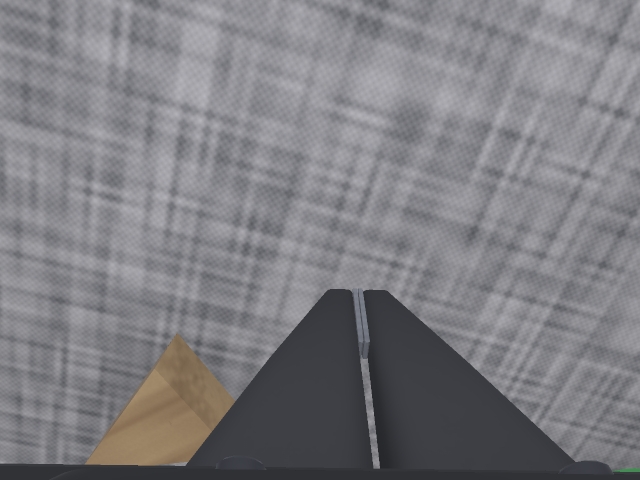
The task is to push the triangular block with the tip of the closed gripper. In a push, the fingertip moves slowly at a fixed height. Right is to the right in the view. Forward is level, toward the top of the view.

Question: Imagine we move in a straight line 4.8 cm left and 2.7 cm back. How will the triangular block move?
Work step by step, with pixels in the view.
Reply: The push goes from (356, 296) to (174, 385).
In the view, it goes mostly left.
The center of mass is at (166, 412).
The push's line passes above the center of mass.
Pushing left, above the center of mass, turns it counterclockwise.
Answer: It slides, and turns counterclockwise by about 35° (seen from above).
